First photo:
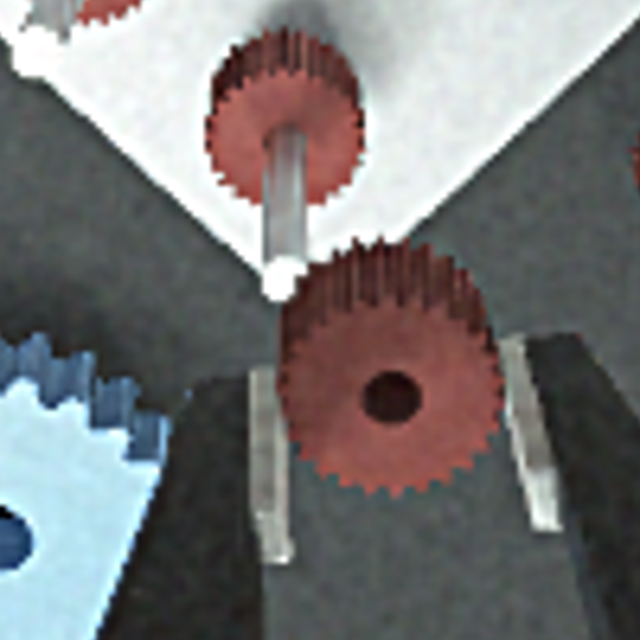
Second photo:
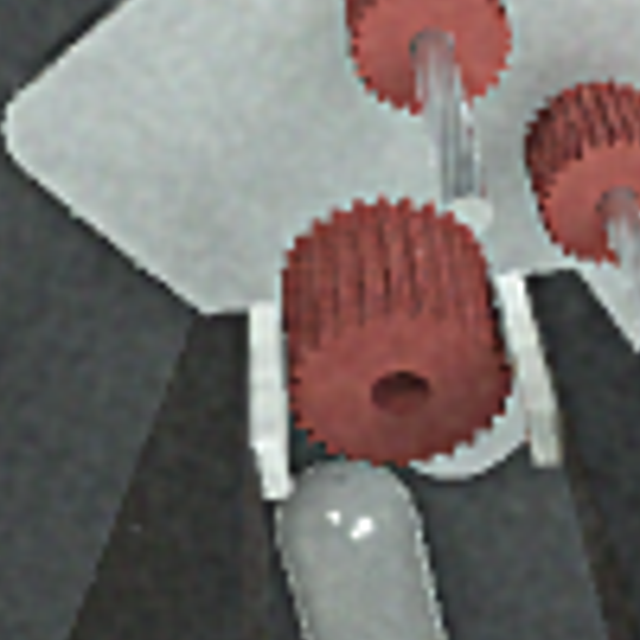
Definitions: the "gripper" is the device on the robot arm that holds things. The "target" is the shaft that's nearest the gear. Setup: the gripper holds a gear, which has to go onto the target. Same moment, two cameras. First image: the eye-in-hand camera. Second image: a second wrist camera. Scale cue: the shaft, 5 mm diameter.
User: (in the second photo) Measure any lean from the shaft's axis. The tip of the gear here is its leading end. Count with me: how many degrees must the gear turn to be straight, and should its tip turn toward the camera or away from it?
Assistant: 5.3 degrees, away from the camera.
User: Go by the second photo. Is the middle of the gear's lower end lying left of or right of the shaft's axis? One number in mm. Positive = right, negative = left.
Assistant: -9
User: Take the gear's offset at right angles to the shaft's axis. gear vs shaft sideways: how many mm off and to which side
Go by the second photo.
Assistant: 9 mm, left
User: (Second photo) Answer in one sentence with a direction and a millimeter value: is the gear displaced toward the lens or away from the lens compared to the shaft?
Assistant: It is displaced 2 mm toward the lens.
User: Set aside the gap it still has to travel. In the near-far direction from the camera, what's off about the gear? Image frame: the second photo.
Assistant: It's too near the camera.
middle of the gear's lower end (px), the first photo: (383, 328)
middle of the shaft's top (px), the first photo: (285, 280)
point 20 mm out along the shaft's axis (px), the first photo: (286, 369)
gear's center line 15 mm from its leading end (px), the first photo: (390, 388)
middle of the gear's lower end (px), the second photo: (384, 275)
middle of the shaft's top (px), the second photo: (468, 216)
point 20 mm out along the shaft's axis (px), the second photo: (492, 325)
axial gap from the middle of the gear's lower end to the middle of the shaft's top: 11 mm
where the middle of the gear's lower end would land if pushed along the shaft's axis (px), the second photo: (376, 217)
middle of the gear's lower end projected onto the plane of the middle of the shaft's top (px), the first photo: (377, 281)
